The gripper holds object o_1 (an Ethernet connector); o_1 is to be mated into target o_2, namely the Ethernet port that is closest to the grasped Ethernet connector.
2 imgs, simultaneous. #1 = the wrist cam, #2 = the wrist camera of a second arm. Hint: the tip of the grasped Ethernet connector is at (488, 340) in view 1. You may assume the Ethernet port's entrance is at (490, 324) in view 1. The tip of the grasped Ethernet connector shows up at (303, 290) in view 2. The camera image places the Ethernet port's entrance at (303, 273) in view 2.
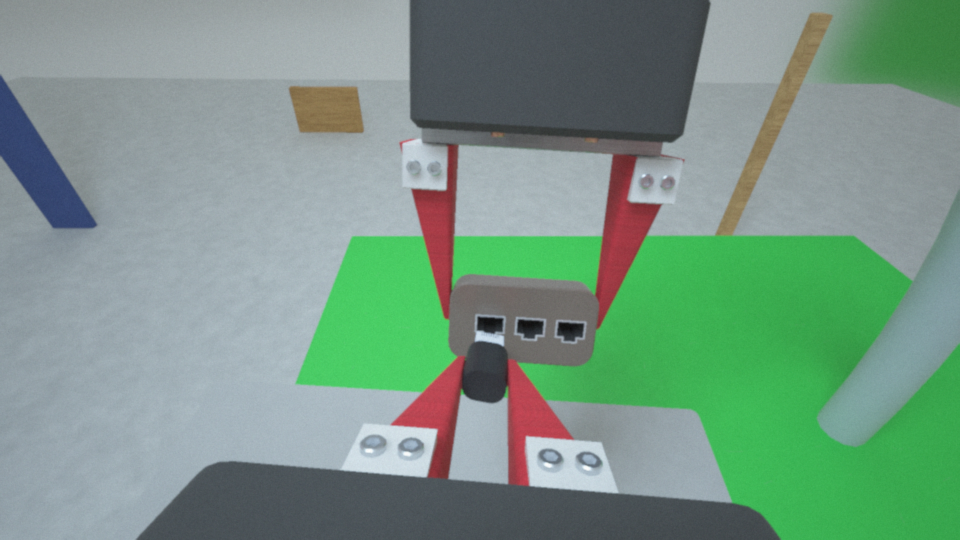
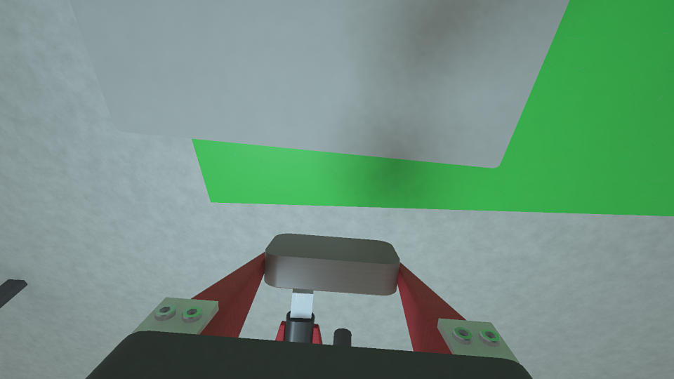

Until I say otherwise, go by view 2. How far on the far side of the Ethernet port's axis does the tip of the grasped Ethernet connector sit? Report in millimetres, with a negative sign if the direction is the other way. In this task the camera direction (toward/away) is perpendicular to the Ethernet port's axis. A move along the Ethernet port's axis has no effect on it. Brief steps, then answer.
View 2: tip at (303, 290), Ethernet port at (303, 273)
View 1: tip at (488, 340), Ethernet port at (490, 324)
Let g be the gap along the axis, d the offset away from view 2's camera, and s the offset to the right in view 2
s ≈ 0.1 mm
In view 2 it looks 8.9 mm out along the axis: 0.91 g - 0.41 d = 8.9
In view 1 it looks 7.0 mm out along the axis: 0.35 g + 0.93 d + 0.13 s = 7.0
Solving: g = 11.3 mm, d = 3.3 mm
=> +3.3
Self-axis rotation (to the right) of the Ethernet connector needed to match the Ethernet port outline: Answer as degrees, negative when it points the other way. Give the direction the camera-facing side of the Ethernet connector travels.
-6
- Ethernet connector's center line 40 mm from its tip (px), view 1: (484, 386)
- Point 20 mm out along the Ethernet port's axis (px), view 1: (489, 341)
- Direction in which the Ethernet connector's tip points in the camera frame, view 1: [0.06, -0.22, 0.97]
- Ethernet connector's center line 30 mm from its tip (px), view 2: (298, 339)
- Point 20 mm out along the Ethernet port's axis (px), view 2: (301, 308)
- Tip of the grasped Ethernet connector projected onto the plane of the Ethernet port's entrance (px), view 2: (304, 271)
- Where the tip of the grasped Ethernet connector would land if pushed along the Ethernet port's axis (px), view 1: (489, 331)
